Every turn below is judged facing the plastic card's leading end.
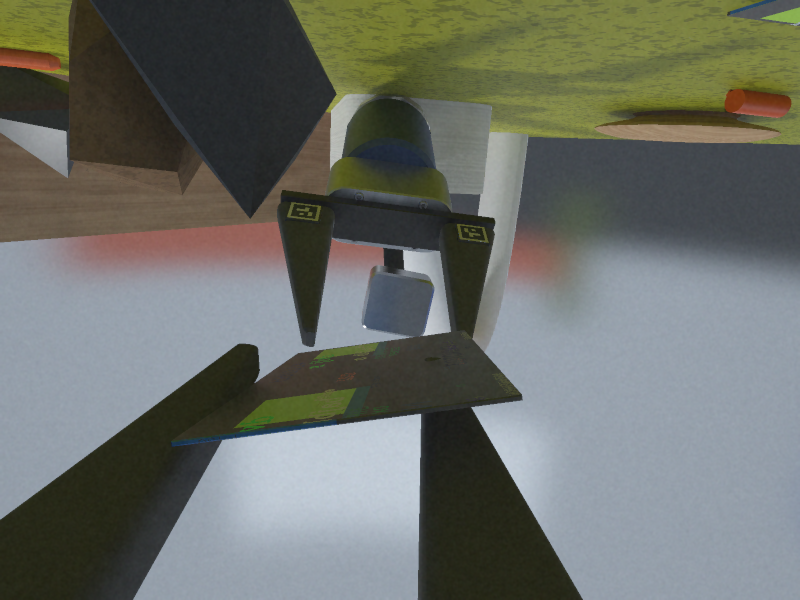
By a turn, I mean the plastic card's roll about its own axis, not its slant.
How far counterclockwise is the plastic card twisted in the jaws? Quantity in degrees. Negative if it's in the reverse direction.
-12
